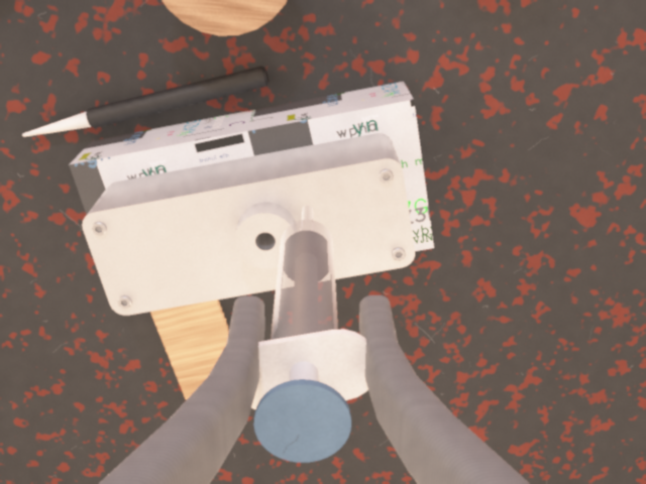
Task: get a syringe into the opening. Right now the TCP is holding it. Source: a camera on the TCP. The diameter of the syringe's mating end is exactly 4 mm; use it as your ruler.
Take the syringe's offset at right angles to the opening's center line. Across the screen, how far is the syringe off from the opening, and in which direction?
12.0 mm to the right
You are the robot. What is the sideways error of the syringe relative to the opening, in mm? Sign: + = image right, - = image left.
+12.0 mm
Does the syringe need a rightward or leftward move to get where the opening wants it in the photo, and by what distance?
Leftward, 12.0 mm
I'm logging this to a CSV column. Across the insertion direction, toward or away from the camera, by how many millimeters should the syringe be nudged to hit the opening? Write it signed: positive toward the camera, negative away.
-14.3
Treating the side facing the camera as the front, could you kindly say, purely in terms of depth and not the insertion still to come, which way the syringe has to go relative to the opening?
Toward the back
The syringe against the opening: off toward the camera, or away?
toward the camera
